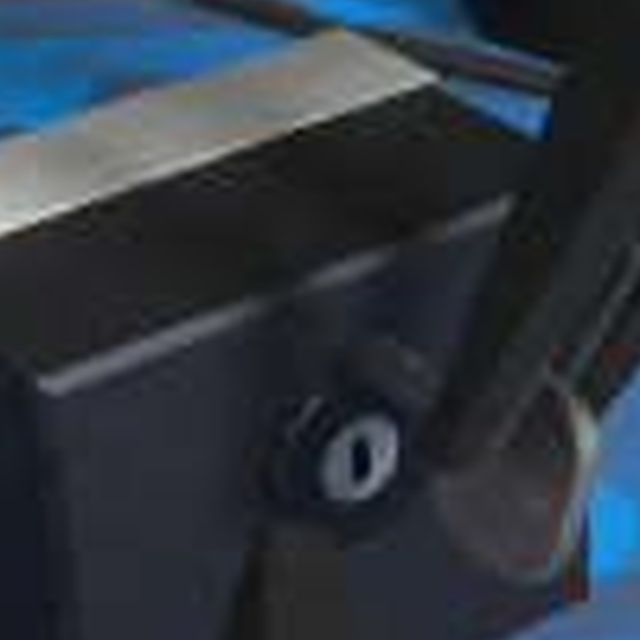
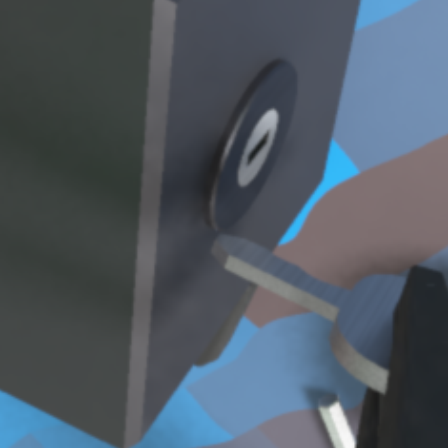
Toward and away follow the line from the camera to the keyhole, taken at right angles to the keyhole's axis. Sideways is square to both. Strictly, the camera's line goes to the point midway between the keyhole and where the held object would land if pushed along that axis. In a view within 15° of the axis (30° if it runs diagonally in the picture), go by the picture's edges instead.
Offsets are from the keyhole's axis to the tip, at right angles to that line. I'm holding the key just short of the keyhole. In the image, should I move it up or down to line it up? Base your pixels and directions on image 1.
down

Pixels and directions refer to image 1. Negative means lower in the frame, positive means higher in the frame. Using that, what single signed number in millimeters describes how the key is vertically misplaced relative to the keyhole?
+11.8 mm

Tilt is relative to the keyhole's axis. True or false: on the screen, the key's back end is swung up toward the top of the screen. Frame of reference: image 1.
False

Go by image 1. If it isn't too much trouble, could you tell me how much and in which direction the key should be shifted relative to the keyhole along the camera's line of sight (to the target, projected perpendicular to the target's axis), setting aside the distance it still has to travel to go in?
14.6 mm away from the camera

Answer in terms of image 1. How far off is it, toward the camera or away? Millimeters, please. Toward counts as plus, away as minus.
+14.6 mm

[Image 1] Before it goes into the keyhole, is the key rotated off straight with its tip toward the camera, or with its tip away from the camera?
It's rotated with its tip away from the camera.

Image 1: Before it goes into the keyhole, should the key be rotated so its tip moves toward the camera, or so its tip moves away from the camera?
It should be rotated so its tip moves toward the camera.
